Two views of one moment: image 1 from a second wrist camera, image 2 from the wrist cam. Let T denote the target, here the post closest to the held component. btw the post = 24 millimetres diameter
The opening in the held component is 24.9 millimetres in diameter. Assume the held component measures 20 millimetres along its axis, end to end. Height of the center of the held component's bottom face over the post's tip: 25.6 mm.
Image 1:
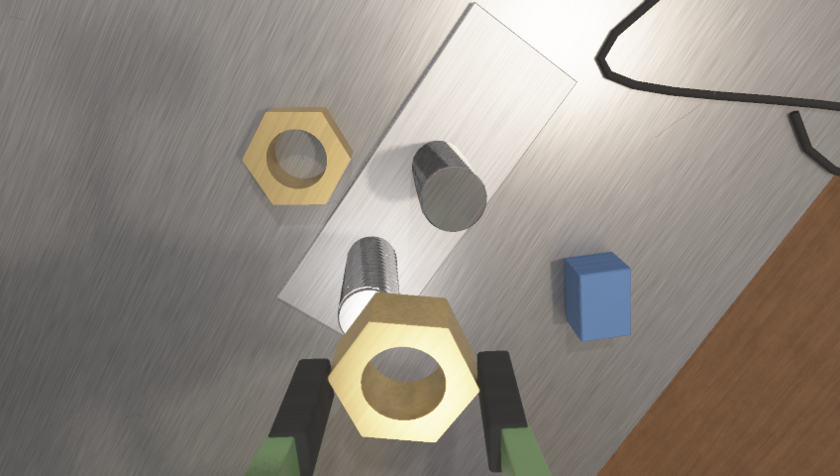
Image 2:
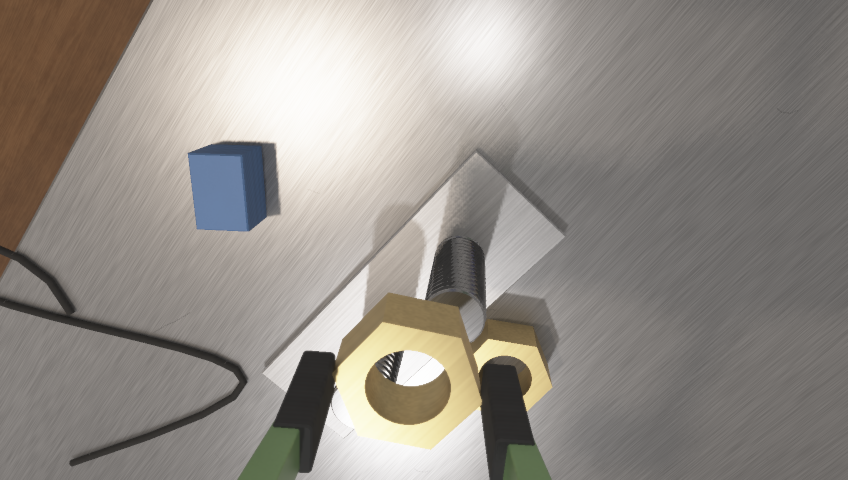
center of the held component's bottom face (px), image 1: (406, 348)
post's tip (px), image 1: (369, 318)
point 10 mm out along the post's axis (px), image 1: (368, 330)
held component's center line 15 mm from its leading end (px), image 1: (404, 374)
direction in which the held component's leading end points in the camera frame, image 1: [0.02, -0.32, 0.95]
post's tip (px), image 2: (453, 319)
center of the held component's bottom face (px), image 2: (410, 352)
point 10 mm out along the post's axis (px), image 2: (452, 332)
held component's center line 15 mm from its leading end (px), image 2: (408, 378)
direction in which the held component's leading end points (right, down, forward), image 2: [0.02, -0.32, 0.95]
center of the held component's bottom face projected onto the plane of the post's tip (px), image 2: (418, 316)
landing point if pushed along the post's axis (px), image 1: (403, 313)
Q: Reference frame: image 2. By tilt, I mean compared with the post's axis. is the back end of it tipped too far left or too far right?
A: right
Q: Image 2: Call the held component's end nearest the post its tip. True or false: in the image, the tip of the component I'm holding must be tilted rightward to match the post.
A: True
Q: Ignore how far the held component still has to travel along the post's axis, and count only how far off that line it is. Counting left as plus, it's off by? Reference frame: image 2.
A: 13 mm
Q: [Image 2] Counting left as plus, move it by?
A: -13 mm
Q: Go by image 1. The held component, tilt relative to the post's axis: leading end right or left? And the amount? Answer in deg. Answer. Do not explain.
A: 5° right
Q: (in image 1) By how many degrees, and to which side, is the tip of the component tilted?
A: 5° to the right
